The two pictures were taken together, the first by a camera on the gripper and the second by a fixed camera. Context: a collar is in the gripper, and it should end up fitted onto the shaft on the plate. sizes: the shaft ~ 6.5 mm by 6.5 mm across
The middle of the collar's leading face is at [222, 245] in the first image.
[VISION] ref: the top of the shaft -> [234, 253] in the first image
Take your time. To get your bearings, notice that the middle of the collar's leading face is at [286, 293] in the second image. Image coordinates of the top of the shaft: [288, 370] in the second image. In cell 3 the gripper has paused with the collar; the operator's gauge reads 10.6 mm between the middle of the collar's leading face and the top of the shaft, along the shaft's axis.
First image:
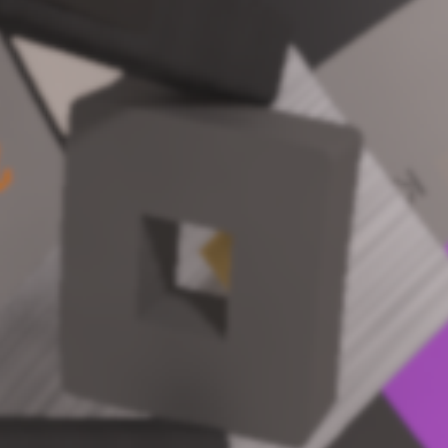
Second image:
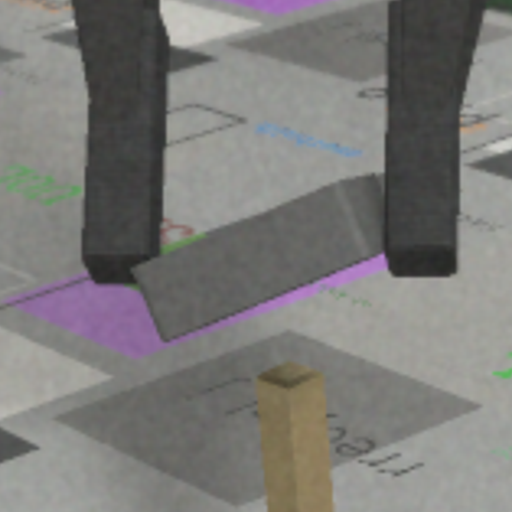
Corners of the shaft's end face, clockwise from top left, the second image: [262, 372], [289, 360], [315, 369], [288, 381]
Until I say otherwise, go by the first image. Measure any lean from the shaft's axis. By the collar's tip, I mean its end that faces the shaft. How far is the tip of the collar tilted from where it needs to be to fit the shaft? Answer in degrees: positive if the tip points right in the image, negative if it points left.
+20.5°
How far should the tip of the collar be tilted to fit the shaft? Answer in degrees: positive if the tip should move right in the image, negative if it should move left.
-20.5°
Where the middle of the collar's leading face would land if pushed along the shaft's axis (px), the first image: [228, 247]
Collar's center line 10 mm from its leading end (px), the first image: [184, 276]
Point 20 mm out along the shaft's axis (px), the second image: [276, 227]
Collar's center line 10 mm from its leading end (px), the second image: [257, 221]
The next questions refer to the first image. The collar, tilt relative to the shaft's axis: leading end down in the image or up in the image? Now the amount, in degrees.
17.2° up
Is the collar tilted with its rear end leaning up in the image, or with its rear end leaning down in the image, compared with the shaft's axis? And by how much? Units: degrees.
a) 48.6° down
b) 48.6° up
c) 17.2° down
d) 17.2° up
c
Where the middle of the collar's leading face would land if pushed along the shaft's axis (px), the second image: [293, 368]
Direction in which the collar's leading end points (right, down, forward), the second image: [0.38, 0.92, 0.12]
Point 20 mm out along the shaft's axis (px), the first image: [224, 249]
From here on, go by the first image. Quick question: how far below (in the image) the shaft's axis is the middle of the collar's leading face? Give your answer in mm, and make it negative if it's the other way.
-0.6
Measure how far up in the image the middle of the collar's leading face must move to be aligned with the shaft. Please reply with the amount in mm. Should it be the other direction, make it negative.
-0.6
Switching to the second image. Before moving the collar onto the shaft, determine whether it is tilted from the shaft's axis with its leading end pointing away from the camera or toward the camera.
Toward
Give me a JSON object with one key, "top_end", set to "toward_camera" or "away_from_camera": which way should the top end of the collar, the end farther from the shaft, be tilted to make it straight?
{"top_end": "toward_camera"}
